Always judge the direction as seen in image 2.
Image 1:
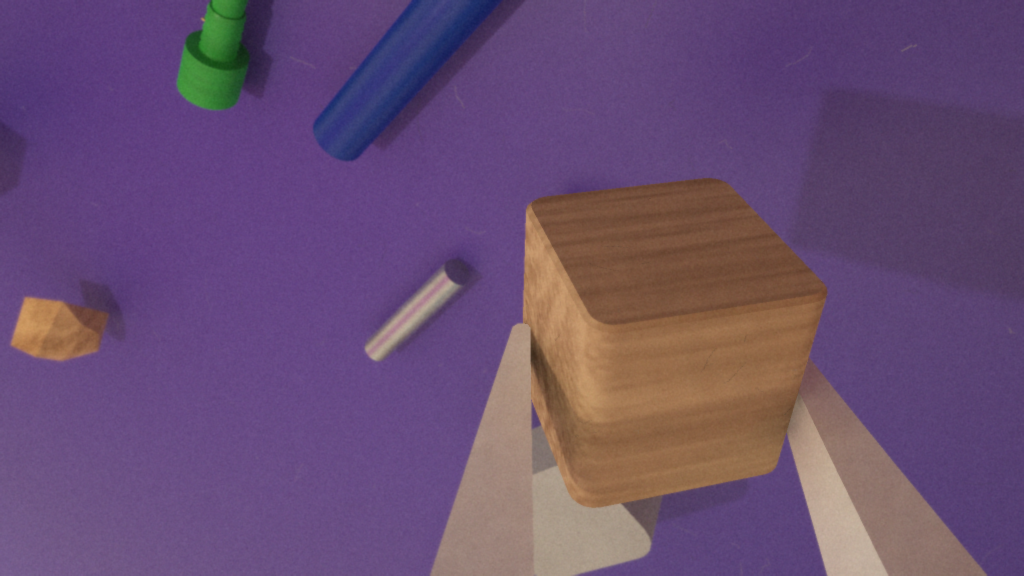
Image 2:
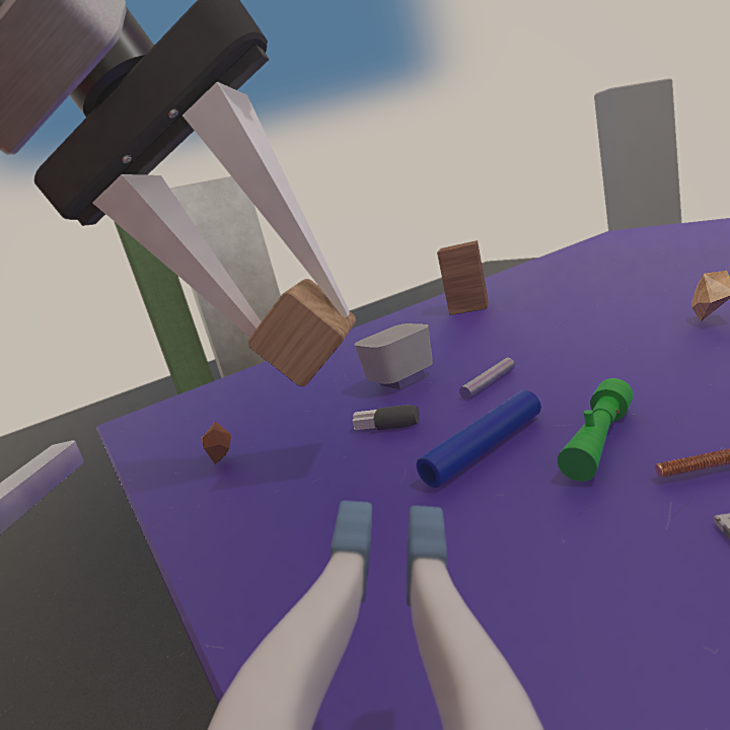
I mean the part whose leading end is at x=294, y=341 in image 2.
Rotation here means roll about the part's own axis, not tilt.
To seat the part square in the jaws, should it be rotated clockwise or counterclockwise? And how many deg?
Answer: 15° clockwise
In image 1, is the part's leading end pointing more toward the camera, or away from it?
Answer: toward
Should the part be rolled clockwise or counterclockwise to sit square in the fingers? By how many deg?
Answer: 15° clockwise
